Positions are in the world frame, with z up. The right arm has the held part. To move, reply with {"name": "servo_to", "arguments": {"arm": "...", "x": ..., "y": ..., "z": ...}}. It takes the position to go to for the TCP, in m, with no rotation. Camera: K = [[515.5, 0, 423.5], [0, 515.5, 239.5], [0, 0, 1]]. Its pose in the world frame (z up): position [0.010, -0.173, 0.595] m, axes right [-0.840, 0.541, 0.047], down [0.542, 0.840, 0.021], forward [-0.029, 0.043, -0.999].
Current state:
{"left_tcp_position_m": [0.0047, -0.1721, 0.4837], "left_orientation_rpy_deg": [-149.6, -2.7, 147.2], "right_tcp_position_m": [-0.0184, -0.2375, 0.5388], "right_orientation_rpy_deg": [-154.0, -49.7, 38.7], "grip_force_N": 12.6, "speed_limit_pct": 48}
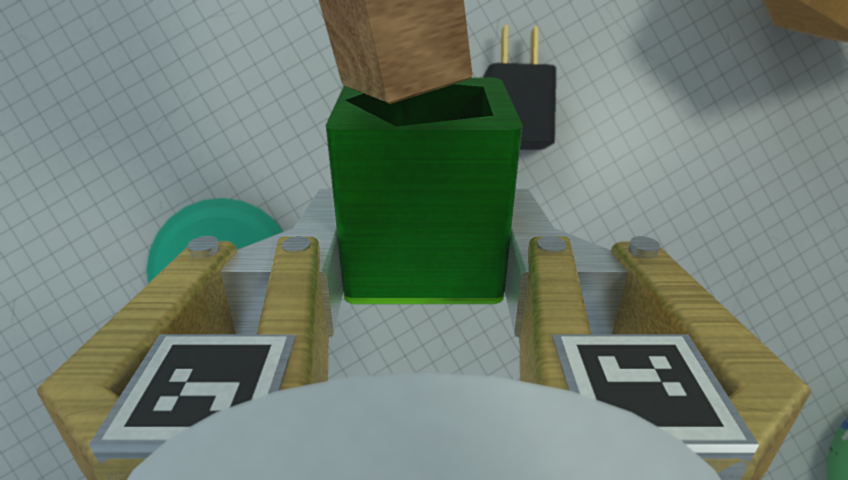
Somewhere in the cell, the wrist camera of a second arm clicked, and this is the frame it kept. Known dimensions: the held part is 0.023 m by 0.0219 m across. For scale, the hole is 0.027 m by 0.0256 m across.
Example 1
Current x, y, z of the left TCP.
[0.0047, -0.1721, 0.4837]
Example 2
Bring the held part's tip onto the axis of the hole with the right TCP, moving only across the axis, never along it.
{"name": "servo_to", "arguments": {"arm": "right", "x": -0.0207, "y": -0.2371, "z": 0.5373}}
